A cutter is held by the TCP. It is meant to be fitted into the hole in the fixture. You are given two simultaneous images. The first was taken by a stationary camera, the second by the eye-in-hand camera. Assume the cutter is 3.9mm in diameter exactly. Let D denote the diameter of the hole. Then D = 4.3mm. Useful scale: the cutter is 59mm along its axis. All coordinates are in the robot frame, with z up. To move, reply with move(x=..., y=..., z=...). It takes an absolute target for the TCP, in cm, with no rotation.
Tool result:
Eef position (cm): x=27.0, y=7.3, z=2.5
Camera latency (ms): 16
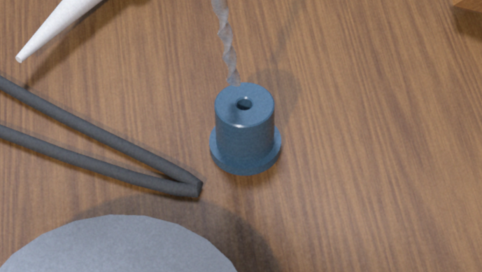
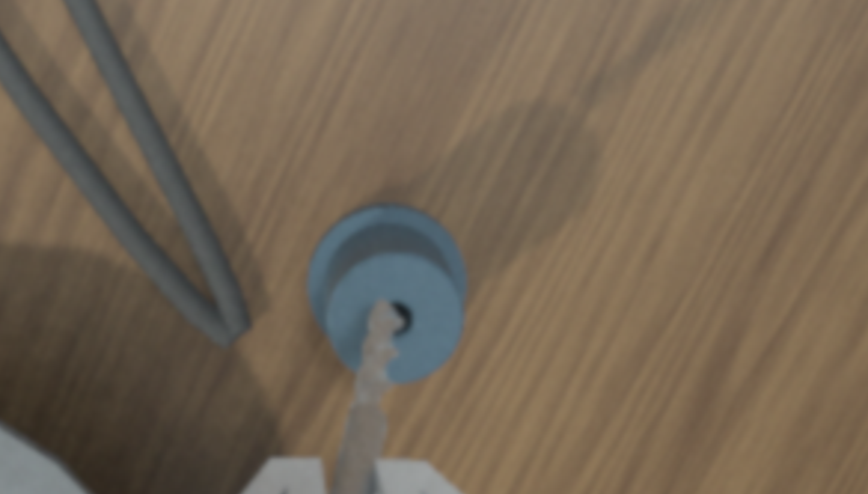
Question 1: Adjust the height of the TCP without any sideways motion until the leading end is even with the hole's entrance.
move(x=27.0, y=7.3, z=1.8)
